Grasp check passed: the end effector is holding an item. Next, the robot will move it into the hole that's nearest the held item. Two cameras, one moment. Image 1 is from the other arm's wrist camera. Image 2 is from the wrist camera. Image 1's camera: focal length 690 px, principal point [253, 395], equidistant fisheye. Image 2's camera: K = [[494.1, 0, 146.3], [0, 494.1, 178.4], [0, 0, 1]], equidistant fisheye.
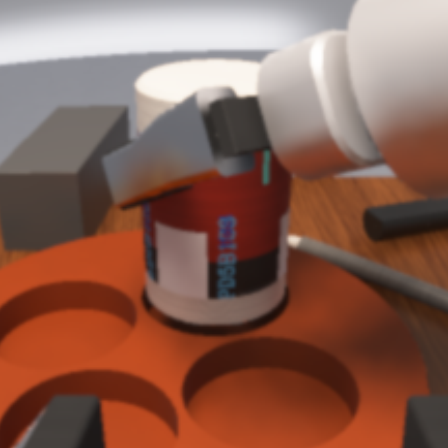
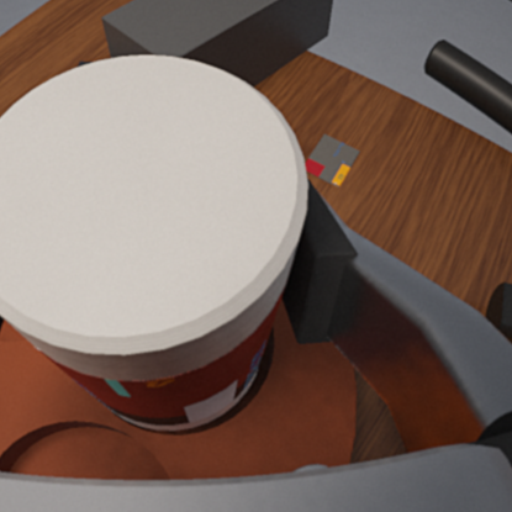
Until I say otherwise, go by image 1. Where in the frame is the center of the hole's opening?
[215, 292]
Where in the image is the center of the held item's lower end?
[215, 288]
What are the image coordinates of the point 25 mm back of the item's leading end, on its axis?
[215, 240]
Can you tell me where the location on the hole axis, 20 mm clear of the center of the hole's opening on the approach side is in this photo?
[215, 255]
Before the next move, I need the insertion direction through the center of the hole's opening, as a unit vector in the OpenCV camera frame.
[-0.03, 0.75, 0.66]
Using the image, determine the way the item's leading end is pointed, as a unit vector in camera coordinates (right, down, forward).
[-0.03, 0.75, 0.66]
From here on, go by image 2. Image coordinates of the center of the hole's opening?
[176, 339]
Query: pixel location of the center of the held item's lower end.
[170, 341]
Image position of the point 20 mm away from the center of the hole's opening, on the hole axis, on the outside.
[172, 321]
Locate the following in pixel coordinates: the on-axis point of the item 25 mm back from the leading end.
[163, 317]
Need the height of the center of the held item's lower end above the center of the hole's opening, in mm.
3.9 mm
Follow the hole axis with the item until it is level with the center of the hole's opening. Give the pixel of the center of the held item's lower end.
[171, 344]
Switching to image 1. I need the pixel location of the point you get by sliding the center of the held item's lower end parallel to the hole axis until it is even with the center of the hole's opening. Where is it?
[215, 296]
